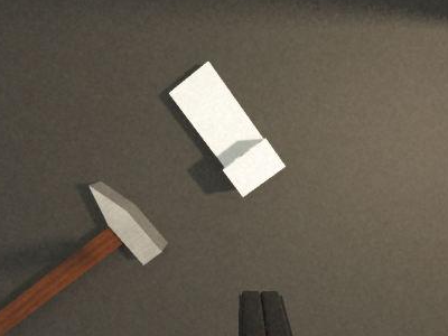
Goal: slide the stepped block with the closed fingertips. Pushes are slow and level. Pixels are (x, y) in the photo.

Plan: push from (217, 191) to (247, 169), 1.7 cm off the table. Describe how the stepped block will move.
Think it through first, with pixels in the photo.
In the photo, it goes mostly right.
The center of mass is at (234, 141).
The push's line passes below the center of mass.
Pushing right, below the center of mass, turns it counterclockwise.
Answer: It slides, and turns counterclockwise by about 20° (seen from above).
